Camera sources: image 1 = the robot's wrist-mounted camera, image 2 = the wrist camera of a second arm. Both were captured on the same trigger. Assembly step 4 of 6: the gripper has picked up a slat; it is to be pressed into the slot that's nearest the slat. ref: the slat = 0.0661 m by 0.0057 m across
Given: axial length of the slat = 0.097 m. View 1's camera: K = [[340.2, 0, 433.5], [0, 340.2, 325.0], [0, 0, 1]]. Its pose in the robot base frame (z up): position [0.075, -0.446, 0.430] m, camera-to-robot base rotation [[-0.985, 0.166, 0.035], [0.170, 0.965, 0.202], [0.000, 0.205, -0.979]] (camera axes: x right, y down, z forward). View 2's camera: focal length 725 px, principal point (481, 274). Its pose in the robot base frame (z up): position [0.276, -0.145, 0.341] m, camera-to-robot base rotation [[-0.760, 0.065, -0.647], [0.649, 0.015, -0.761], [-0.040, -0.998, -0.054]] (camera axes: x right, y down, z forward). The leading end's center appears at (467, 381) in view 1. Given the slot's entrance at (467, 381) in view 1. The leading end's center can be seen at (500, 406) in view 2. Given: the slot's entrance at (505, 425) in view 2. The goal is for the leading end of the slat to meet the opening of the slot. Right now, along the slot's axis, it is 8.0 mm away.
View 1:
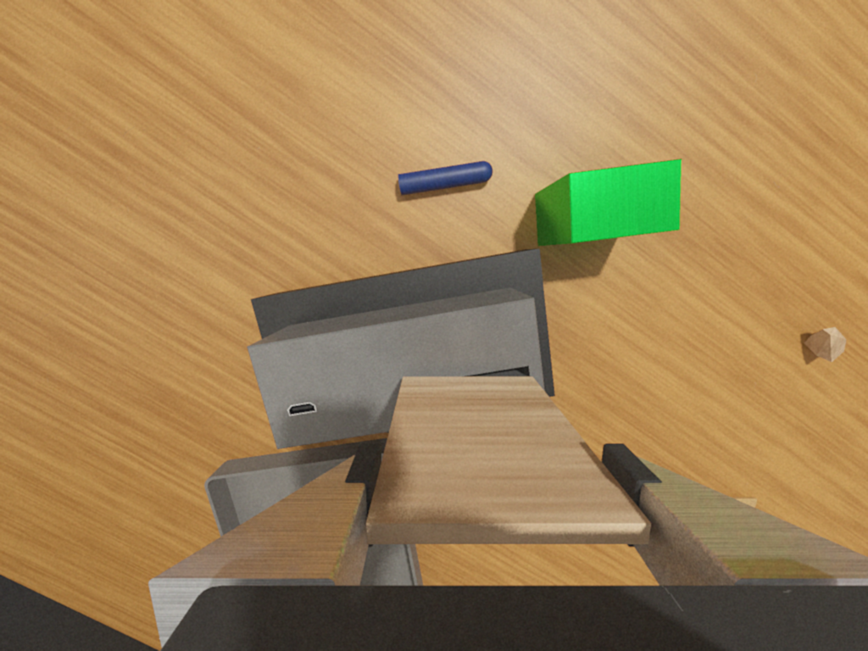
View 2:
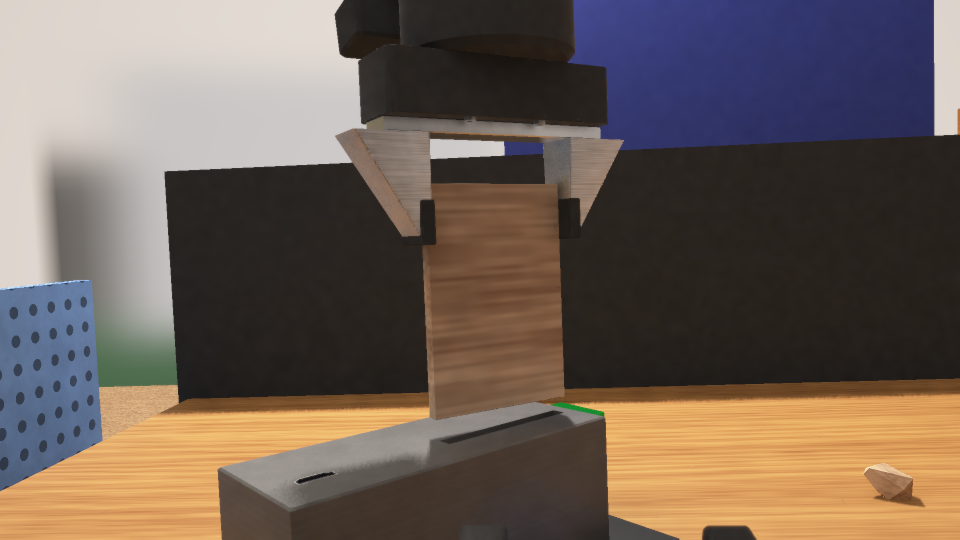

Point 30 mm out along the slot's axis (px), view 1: (473, 406)
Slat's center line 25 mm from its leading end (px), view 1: (473, 402)
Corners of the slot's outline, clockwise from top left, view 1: (404, 385), (528, 365), (530, 377), (406, 397)
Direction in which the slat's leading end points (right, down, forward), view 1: [0.00, -0.20, 0.98]
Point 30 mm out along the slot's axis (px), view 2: (503, 357)
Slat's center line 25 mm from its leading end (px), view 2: (498, 349)
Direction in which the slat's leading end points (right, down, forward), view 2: [0.04, 1.00, 0.05]
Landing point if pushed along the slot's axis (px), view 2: (500, 424)
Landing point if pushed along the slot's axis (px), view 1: (466, 376)
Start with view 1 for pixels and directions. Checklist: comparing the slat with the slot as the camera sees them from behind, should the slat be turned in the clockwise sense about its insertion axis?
No
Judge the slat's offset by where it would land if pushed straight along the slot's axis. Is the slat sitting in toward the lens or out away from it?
in
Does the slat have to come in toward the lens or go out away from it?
out
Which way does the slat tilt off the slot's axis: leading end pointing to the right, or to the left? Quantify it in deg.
0°
